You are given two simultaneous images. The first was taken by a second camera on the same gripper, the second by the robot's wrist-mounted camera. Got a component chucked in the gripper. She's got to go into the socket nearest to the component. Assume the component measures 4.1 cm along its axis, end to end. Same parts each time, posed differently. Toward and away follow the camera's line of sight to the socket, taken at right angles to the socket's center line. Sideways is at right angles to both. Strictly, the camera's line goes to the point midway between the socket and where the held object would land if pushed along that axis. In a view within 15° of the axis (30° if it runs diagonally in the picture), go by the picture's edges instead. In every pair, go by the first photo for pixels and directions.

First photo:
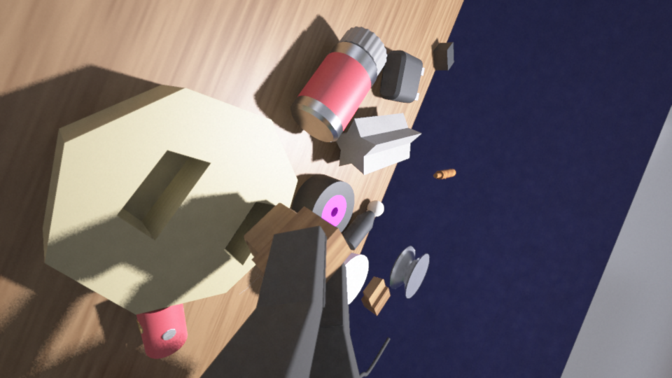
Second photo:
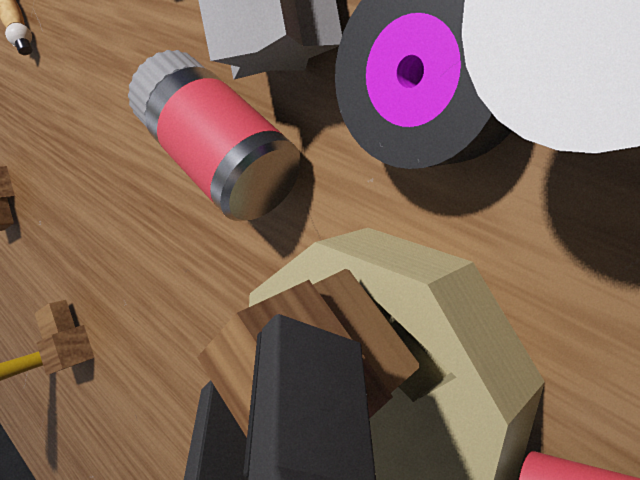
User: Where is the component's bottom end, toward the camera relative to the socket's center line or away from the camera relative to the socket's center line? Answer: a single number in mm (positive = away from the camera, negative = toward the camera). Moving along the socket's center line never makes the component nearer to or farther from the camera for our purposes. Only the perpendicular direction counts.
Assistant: 2.5
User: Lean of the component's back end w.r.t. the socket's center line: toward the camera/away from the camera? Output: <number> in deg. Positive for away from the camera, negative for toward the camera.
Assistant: -1

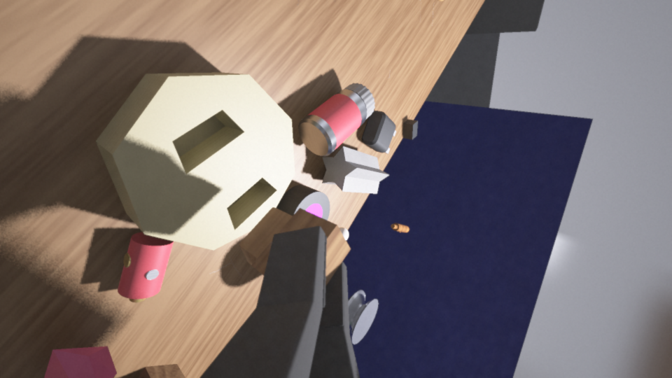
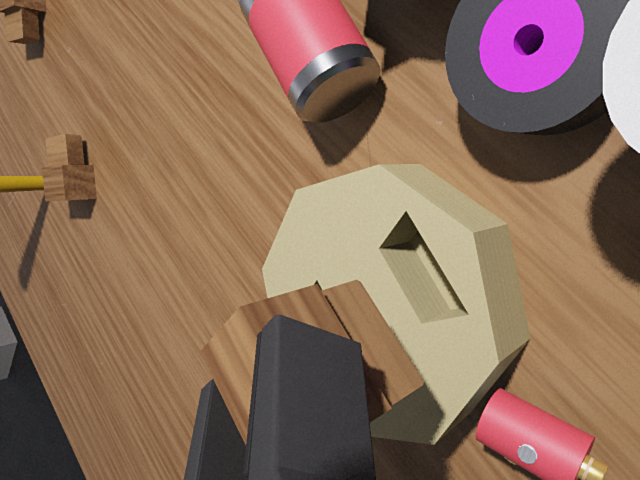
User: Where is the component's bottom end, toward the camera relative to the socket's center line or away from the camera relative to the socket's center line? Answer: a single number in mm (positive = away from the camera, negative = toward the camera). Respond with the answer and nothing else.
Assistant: -7.1
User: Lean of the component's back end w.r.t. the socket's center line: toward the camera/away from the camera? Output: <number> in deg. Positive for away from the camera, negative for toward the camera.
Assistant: -2

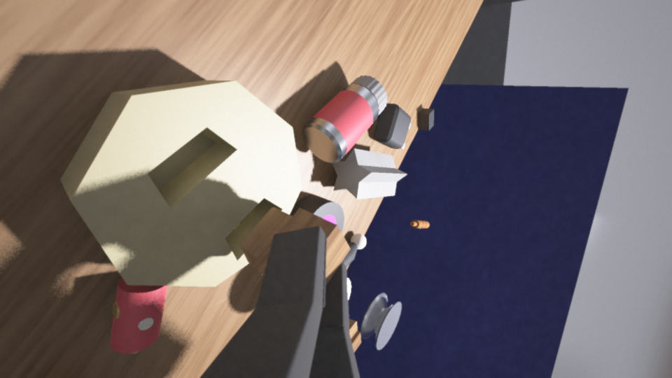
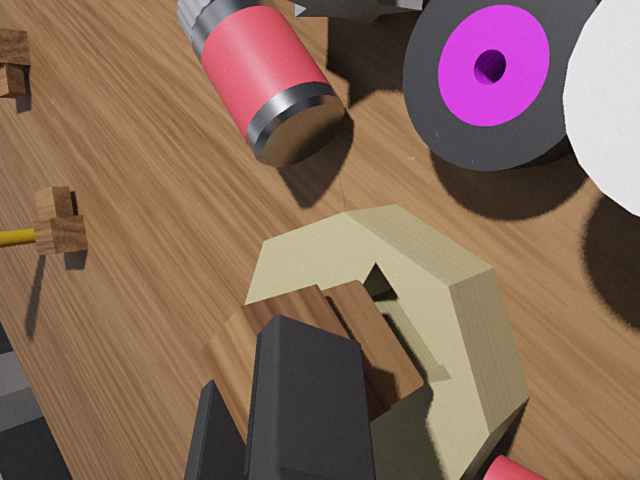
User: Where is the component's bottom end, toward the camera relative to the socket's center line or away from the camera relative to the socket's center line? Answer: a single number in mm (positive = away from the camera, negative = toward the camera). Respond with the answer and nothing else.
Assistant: 0.0
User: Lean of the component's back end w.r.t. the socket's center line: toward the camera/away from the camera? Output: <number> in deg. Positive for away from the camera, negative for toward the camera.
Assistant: 0

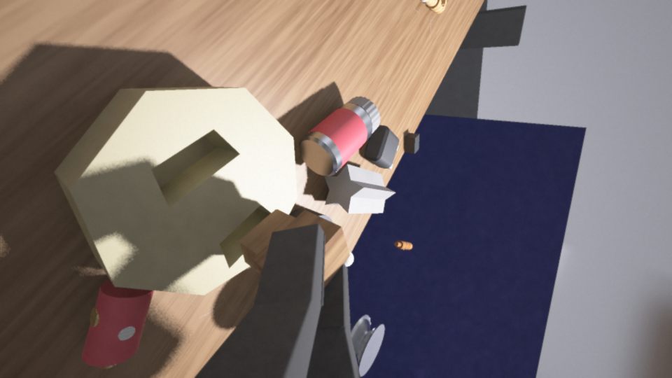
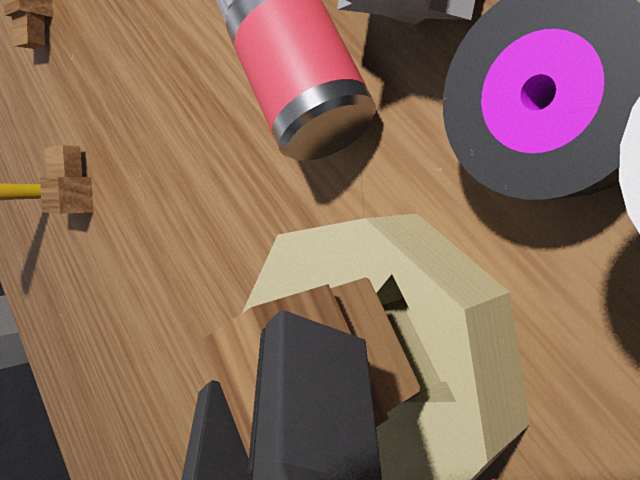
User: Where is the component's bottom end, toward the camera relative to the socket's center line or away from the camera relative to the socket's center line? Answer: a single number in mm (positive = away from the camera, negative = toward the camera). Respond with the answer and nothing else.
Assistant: 1.1
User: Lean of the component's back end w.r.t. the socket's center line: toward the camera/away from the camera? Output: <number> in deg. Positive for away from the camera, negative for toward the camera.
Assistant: -2
